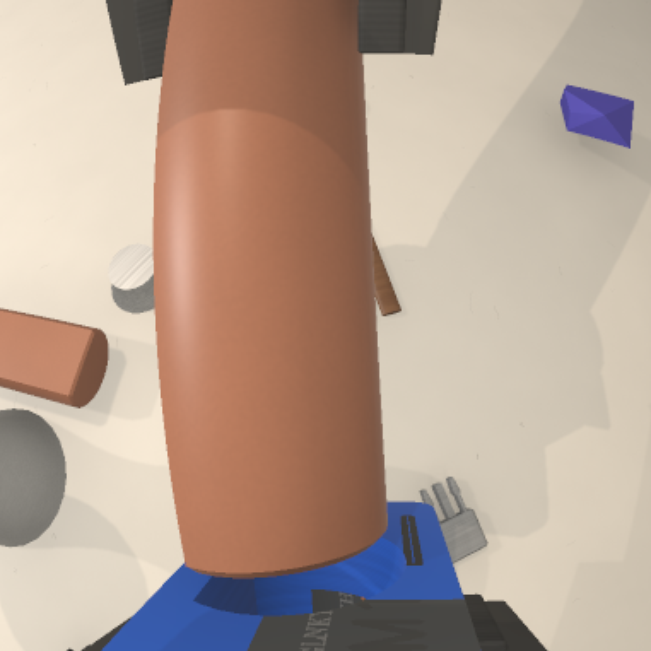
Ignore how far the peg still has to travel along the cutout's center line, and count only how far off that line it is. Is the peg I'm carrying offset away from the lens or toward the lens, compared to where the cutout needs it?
It's offset away from the lens.
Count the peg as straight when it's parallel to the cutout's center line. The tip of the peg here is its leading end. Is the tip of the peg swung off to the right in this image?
Yes.
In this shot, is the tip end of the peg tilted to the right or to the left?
It's tilted to the right.
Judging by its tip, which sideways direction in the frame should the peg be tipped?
Left
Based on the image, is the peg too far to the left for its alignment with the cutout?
Yes
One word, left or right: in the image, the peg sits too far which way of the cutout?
left
